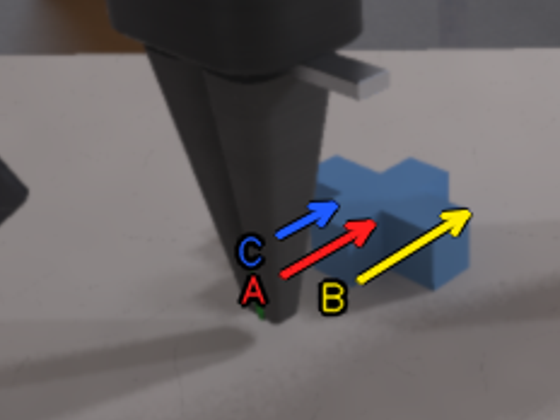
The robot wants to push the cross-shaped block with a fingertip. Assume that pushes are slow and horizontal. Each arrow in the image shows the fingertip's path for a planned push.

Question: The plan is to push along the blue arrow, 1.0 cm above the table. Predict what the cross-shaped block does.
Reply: It slides, and turns clockwise by about 25° (seen from above).
